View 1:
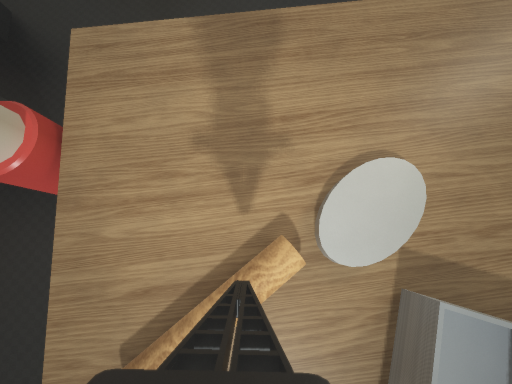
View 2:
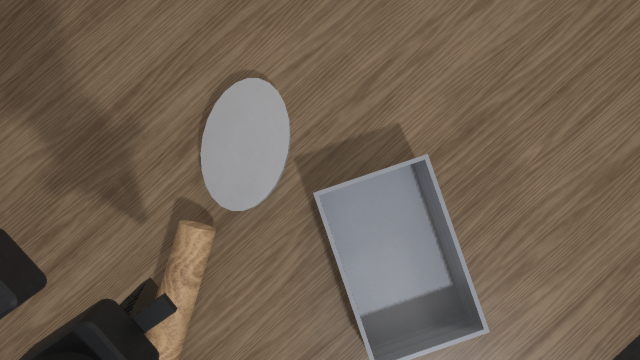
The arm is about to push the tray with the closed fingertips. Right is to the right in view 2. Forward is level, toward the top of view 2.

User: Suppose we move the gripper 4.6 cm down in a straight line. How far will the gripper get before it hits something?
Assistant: About 3.6 cm
